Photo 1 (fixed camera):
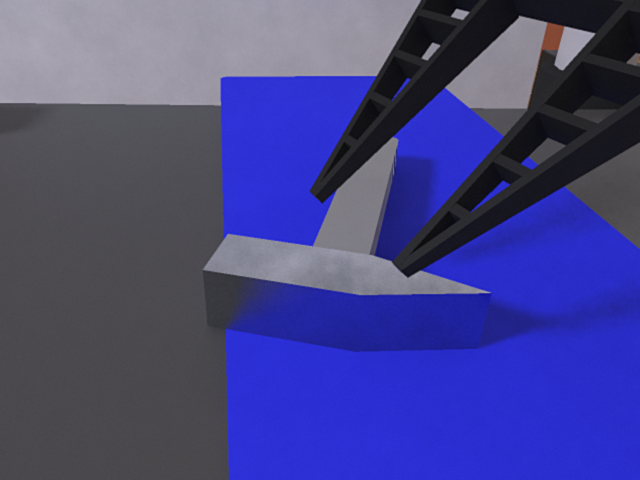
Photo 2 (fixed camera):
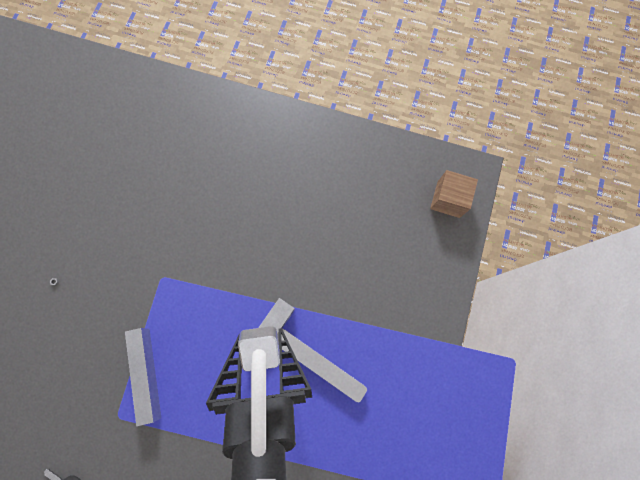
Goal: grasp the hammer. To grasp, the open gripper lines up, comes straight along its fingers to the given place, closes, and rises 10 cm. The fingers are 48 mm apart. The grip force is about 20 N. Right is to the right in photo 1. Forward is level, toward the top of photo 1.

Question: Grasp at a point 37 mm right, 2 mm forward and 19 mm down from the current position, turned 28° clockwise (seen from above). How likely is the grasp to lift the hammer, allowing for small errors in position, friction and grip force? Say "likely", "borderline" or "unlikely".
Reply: unlikely
